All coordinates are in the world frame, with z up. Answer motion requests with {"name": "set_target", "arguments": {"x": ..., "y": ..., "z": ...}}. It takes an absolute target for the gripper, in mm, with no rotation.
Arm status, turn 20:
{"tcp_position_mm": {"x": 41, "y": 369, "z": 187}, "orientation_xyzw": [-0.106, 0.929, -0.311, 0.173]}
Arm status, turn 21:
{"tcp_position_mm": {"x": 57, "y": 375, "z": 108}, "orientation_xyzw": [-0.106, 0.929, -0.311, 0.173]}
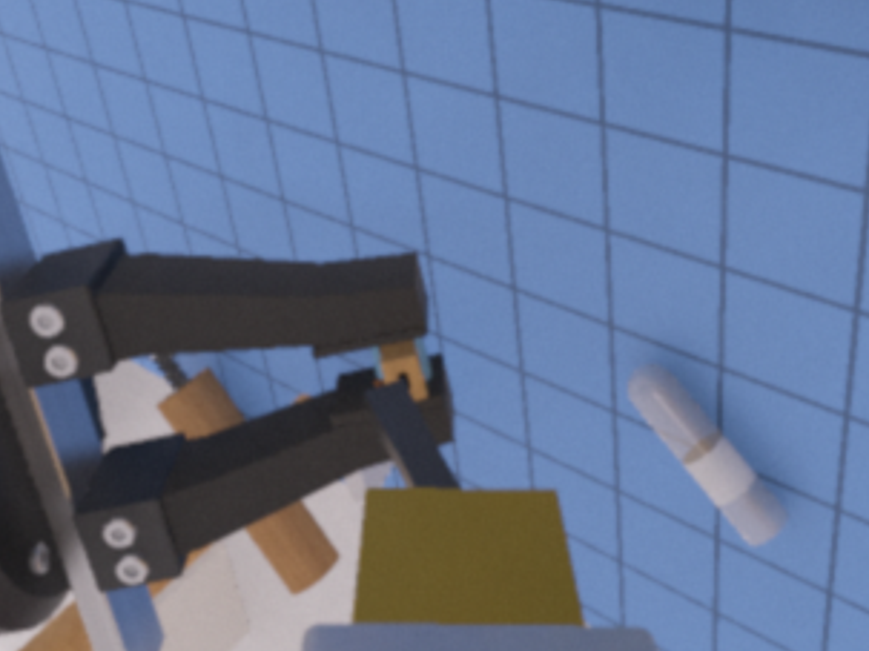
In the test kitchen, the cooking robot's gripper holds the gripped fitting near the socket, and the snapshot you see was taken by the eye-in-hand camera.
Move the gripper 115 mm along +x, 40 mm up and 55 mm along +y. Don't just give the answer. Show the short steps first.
Now at {"x": 57, "y": 375, "z": 108}
Move by {"x": 115, "y": 55, "z": 40}
x: 57 + 115 = 172
y: 375 + 55 = 430
z: 108 + 40 = 148
=> {"name": "set_target", "arguments": {"x": 172, "y": 430, "z": 148}}
